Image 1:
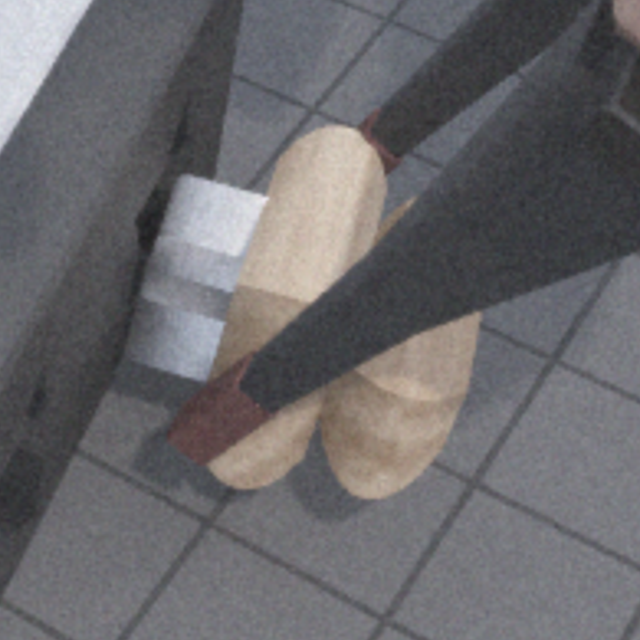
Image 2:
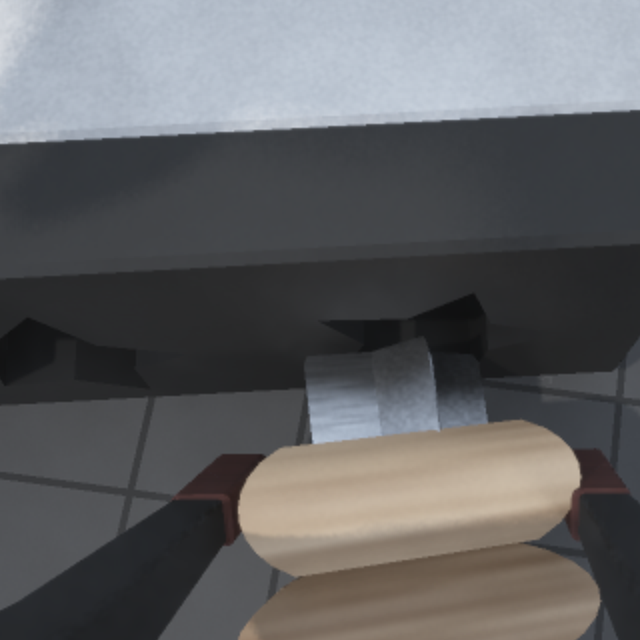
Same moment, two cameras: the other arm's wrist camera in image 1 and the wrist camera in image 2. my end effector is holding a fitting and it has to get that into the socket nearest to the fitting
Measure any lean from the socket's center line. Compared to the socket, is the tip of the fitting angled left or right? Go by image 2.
Left.
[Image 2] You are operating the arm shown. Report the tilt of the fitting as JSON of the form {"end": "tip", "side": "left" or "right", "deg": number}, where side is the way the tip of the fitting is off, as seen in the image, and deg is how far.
{"end": "tip", "side": "left", "deg": 5}
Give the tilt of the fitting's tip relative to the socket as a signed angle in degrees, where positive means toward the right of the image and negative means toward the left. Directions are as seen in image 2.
-5°
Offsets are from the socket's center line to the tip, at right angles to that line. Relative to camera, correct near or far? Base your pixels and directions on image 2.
Near
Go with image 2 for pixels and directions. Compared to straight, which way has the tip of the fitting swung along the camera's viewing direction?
Toward the camera
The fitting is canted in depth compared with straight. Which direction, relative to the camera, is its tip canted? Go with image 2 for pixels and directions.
Toward the camera
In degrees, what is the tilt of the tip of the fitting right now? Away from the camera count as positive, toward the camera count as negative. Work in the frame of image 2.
-3°
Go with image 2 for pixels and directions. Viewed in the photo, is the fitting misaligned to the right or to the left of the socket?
Left
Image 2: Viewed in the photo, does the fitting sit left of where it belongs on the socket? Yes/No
Yes
